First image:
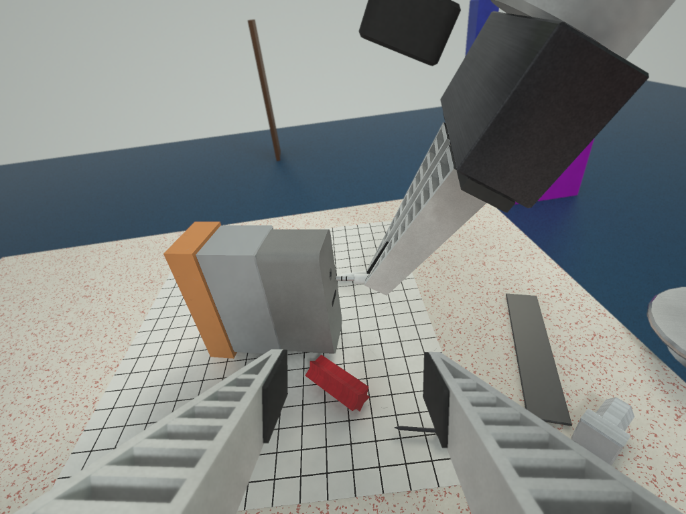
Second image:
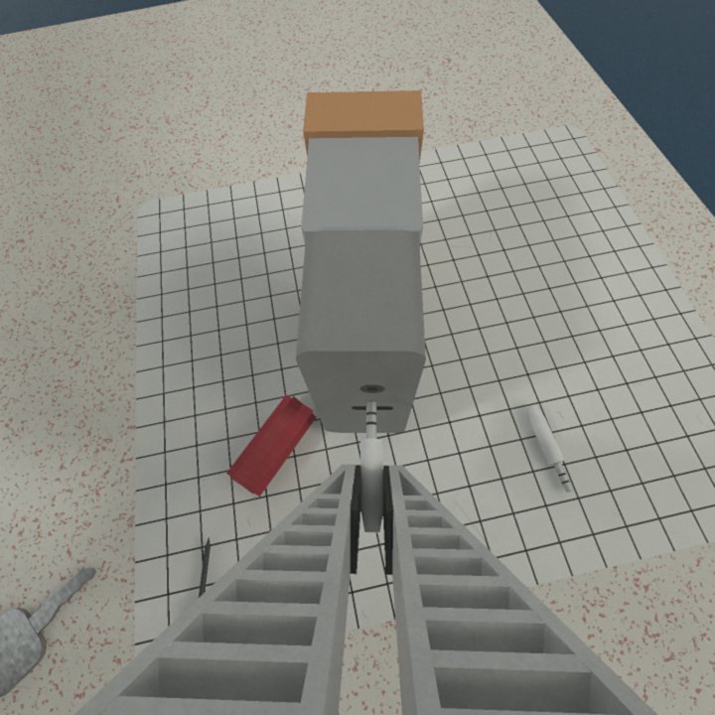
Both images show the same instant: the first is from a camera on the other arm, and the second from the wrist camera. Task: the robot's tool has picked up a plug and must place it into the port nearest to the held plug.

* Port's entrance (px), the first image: (330, 274)
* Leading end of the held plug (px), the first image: (335, 278)
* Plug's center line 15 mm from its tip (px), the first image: (356, 278)
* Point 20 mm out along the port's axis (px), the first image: (357, 274)
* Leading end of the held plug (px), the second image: (371, 401)
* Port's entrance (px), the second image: (372, 388)
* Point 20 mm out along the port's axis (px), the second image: (372, 446)
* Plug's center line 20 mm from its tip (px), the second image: (371, 458)
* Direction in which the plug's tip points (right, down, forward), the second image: [0.00, -0.91, 0.41]
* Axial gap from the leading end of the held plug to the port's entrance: 3 mm
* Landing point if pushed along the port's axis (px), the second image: (371, 392)
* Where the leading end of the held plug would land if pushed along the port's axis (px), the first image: (331, 278)

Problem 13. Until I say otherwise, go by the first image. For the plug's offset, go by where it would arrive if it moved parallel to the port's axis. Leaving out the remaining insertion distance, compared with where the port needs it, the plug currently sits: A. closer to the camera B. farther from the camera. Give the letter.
B

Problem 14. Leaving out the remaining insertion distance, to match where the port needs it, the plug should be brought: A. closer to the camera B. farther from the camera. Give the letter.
A

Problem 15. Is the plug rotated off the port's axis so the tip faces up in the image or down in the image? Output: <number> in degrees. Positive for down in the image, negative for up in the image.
+1

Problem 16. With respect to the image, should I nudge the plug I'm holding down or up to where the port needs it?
up
